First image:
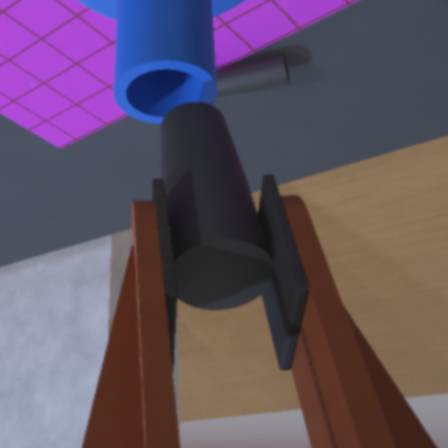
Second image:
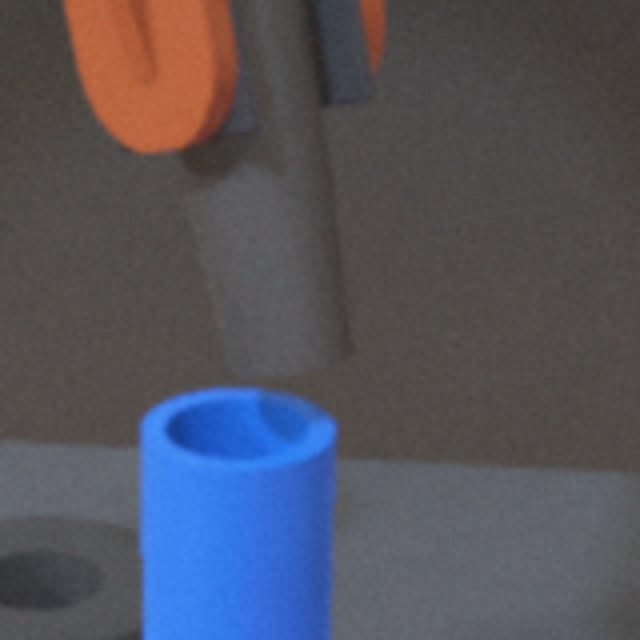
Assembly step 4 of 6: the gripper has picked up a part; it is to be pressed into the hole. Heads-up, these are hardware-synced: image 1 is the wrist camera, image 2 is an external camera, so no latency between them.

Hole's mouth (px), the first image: (165, 94)
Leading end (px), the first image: (192, 129)
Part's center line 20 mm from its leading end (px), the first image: (204, 189)
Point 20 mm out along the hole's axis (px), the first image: (165, 170)
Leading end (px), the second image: (292, 364)
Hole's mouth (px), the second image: (237, 428)
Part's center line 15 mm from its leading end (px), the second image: (268, 237)
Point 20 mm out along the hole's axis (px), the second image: (238, 268)
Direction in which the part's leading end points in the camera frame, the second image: [0.20, 0.93, 0.32]
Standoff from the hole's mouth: 0.0071 m
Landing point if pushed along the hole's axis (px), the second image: (292, 420)
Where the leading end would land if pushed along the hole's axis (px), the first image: (191, 103)
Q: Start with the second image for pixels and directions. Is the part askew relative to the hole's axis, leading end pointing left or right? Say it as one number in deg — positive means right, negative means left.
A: 11
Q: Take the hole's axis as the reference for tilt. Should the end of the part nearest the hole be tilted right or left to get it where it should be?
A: left
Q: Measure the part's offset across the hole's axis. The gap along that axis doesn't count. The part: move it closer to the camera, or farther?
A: Closer
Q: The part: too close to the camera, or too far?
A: Too far
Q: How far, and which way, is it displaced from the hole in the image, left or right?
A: 6.5 mm right
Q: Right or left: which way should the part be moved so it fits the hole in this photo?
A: left
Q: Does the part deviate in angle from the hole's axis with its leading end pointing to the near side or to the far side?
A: Near side
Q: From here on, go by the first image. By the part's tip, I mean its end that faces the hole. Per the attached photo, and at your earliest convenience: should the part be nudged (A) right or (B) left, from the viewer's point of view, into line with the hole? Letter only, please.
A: B
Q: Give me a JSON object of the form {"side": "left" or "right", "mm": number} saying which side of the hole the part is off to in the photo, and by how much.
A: {"side": "right", "mm": 5.9}
